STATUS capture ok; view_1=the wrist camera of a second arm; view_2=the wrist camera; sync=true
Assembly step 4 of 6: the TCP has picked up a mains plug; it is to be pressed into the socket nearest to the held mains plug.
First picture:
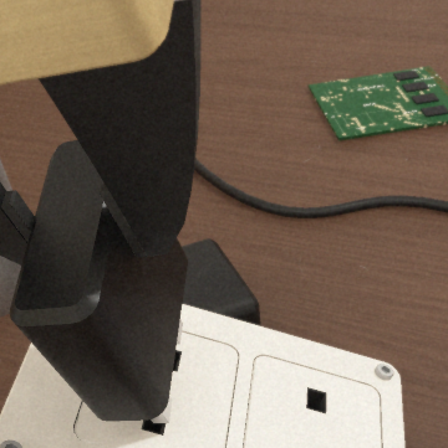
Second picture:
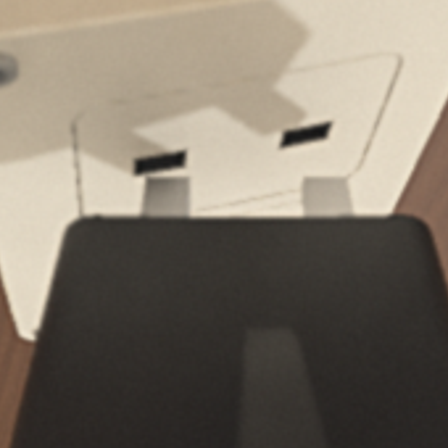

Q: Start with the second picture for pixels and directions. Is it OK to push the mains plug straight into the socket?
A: Not yet. Swing the mains plug's tail end 9 deg right and 32 deg away from the camera, pivoting on its tip. Then push it straight in.
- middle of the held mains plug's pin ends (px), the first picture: (169, 372)
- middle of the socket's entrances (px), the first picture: (162, 388)
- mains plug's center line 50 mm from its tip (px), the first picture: (91, 252)
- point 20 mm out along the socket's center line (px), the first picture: (181, 334)
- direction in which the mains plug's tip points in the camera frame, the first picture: [0.29, 0.53, 0.80]
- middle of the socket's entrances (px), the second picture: (234, 149)
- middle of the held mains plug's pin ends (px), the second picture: (246, 186)
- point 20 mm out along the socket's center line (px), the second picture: (275, 272)
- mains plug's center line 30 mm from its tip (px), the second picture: (248, 326)
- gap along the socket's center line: 6.2 mm
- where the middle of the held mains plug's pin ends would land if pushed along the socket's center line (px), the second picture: (234, 150)
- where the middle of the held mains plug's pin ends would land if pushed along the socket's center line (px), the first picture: (164, 388)
